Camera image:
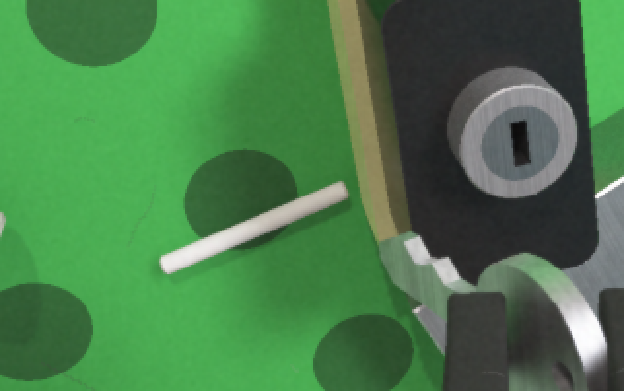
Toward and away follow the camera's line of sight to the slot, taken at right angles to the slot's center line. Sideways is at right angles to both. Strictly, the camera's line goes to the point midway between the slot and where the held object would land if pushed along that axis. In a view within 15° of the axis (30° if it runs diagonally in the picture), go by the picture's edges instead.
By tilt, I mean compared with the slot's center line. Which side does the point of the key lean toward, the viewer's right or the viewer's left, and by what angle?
The viewer's left, 19°
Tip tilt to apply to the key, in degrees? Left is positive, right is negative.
-19°
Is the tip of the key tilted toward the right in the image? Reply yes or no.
no
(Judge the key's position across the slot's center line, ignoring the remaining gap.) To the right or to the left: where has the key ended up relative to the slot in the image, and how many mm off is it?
To the left, 26.4 mm
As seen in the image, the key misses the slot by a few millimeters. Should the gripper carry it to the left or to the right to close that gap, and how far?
To the right, 26.4 mm
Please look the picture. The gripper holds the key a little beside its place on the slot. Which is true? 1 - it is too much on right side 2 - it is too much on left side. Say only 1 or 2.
2
